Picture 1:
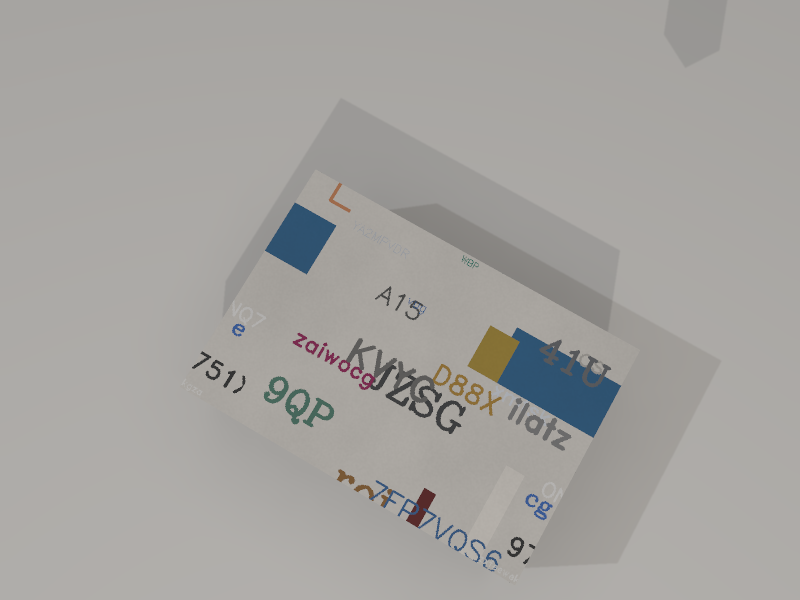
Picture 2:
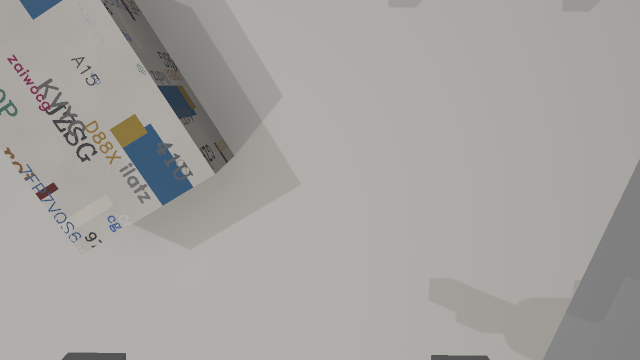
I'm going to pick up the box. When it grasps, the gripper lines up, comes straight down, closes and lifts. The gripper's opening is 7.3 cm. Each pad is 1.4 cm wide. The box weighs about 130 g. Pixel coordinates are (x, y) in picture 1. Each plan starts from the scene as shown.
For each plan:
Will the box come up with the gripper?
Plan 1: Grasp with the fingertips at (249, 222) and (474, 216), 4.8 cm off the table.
No.
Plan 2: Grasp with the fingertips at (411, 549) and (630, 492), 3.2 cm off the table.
No.
